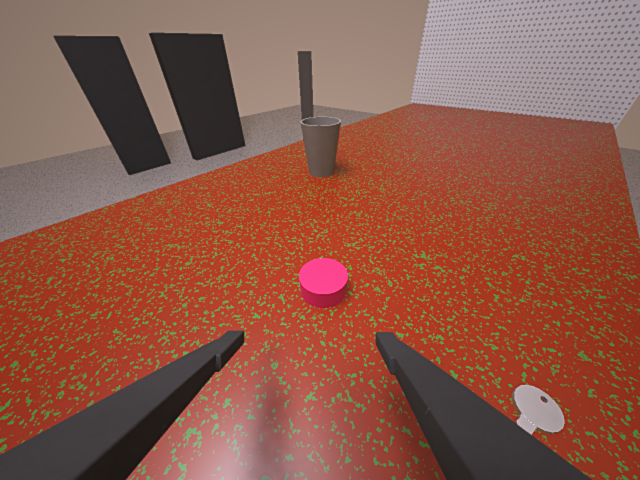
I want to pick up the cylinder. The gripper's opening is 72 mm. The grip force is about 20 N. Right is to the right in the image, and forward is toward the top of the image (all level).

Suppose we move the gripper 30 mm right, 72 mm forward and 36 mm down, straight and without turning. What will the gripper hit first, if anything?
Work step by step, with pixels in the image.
Path of the gripper's tip: [309, 337] to [348, 281]
Height above the table: 64 mm to 28 mm
Nothing is in the way.
Answer: Nothing

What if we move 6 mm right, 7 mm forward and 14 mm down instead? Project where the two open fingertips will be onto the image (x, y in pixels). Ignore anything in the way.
[262, 337] and [380, 339]

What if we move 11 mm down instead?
[248, 347] and [373, 348]

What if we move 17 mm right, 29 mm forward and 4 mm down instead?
[282, 299] and [392, 299]

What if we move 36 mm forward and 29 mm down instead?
[264, 312] and [361, 313]
